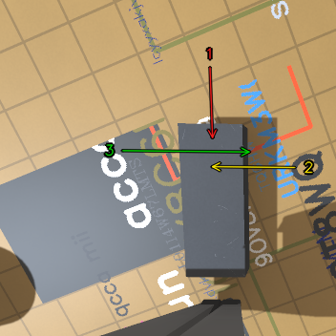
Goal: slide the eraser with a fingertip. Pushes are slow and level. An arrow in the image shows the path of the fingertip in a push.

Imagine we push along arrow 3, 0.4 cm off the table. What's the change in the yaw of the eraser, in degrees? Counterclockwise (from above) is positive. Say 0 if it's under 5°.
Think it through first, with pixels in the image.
The push goes from (122, 150) to (249, 151).
In the image, it goes mostly right.
The center of mass is at (217, 201).
The push's line passes above the center of mass.
Pushing right, above the center of mass, turns it clockwise.
Answer: -50
